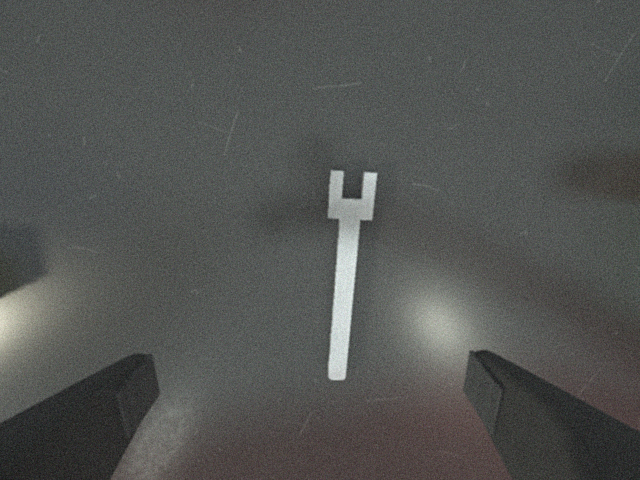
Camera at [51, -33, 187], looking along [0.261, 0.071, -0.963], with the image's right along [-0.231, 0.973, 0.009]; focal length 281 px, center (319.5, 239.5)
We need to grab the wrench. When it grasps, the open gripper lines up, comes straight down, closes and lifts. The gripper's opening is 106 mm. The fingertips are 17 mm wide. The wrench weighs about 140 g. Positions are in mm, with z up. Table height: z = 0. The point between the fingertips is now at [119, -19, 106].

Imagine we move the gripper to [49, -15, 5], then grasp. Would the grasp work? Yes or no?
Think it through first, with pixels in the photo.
Open fingertips: [261, 165] and [430, 164]
Their height above the table: 5 mm
Way in: clear.
The fingers overlap it by 3 mm from their tips.
Width at the pads: 28 mm
Once gripped, the pads press on it head-on.
Weight: about 140 g
Center of mass: [344, 275], 70 mm horizontally from the middle of where it's gripped
The pads can hold that.
Answer: Yes
